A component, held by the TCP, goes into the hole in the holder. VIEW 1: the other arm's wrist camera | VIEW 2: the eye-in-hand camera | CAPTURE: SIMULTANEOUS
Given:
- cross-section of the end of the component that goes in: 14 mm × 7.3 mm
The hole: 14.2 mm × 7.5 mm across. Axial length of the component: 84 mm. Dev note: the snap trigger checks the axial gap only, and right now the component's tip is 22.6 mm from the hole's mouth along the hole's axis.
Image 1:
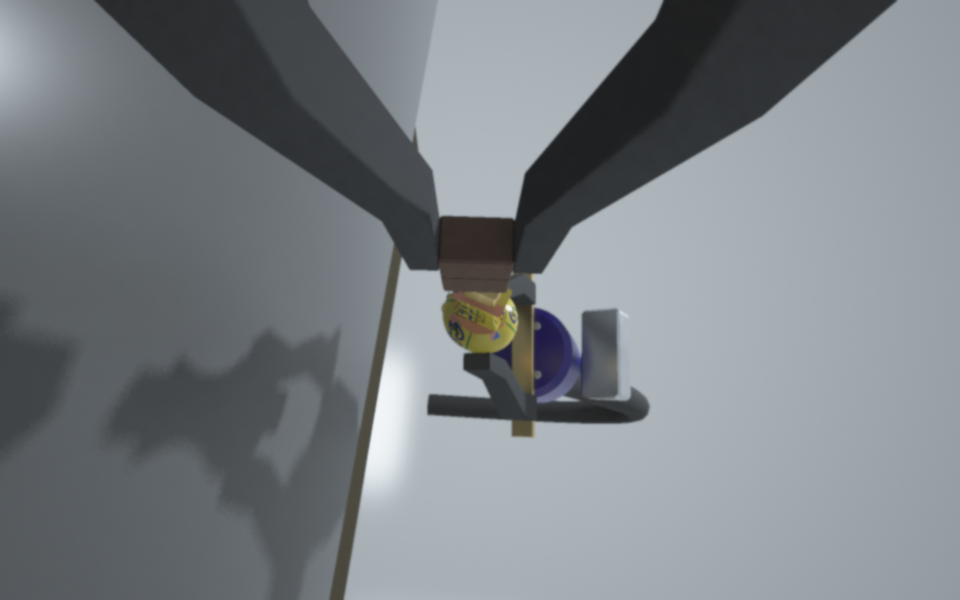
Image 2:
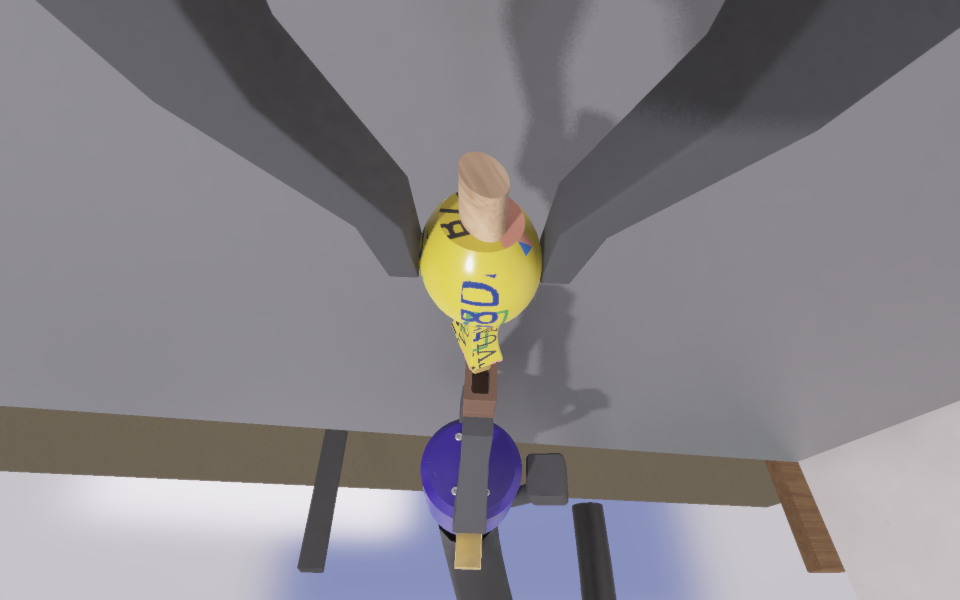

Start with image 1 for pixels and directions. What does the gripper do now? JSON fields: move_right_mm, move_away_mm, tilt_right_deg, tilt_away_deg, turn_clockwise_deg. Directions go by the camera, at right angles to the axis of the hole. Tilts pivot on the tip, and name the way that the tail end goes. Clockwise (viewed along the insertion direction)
{"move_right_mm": -2.8, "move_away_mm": -3.0, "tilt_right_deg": 0, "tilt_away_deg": -1, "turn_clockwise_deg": 23}
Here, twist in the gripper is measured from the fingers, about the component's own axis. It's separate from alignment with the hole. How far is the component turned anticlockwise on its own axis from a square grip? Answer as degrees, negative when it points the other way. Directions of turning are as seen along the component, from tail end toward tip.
23
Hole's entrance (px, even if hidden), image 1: [475, 271]
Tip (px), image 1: [483, 285]
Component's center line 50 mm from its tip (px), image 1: [480, 316]
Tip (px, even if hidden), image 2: [475, 356]
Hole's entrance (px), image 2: [481, 377]
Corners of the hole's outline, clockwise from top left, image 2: [472, 362], [490, 363], [489, 393], [471, 392]
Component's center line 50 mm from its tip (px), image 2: [479, 270]
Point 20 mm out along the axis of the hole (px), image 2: [483, 354]
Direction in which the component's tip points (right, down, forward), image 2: [-0.03, 0.60, 0.80]
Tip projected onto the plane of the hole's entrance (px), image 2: [473, 383]
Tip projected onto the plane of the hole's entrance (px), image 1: [484, 263]
